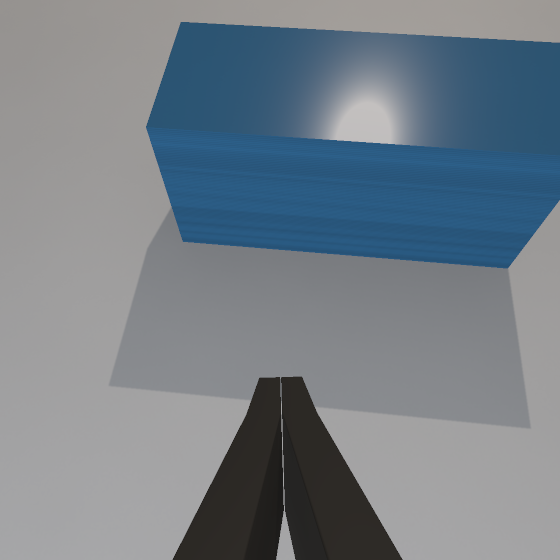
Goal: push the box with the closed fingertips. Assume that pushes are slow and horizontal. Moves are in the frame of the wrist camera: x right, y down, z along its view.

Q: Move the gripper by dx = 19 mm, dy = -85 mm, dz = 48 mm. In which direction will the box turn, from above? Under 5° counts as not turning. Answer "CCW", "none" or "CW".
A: CW

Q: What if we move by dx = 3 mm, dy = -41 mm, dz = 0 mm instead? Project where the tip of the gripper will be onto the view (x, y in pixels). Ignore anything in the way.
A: [294, 244]

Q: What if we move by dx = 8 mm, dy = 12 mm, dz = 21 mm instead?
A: [309, 444]
